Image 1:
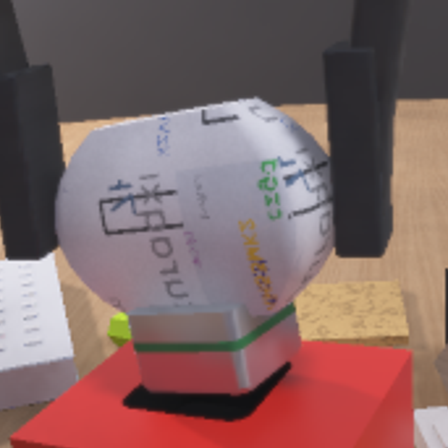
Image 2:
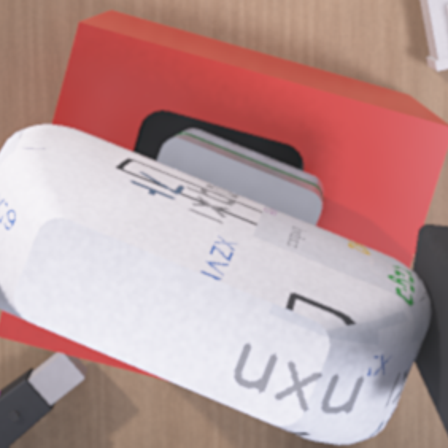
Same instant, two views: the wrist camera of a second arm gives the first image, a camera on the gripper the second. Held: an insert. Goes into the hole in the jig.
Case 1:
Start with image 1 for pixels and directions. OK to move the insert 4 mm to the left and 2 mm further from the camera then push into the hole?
No. Tilt the insert's tail end 5° to the right and 7° nearer to the camera, pivoting on its leading end. Turn it 5° anticlockwise, as seen from its tail end. Then make that move, and push it straight in.

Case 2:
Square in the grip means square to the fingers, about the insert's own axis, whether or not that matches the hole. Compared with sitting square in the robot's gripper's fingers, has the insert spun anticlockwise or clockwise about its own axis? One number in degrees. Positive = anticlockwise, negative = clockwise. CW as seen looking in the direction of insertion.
-14

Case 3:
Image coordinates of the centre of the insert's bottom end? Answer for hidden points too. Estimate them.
(224, 370)

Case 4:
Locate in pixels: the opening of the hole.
(208, 382)

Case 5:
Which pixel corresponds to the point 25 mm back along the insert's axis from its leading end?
(199, 251)

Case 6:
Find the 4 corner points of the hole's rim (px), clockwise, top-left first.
(114, 406), (179, 348), (298, 360), (243, 423)

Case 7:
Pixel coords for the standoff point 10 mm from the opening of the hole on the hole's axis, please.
(203, 338)

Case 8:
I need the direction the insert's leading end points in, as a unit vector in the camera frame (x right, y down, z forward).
[0.18, 0.93, 0.32]

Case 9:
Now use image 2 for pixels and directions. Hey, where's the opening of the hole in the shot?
(205, 207)

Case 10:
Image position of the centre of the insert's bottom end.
(229, 222)

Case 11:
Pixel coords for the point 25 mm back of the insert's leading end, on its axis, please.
(207, 258)

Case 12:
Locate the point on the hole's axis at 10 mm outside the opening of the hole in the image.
(203, 224)

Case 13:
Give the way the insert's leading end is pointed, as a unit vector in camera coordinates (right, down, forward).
[0.08, -0.02, 1.00]

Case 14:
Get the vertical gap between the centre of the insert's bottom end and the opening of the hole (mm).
4

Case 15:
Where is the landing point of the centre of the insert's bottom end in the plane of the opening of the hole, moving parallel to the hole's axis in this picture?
(229, 215)

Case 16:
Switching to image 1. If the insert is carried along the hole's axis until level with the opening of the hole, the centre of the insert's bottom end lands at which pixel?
(226, 385)

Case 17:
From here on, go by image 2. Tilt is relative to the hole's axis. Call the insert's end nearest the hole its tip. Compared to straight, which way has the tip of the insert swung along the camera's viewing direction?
Away from the camera

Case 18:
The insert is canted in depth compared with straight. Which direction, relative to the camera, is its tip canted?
Away from the camera

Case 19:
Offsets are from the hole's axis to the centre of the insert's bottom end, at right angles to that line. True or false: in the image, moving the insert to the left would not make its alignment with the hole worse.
True

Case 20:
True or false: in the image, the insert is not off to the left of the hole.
True
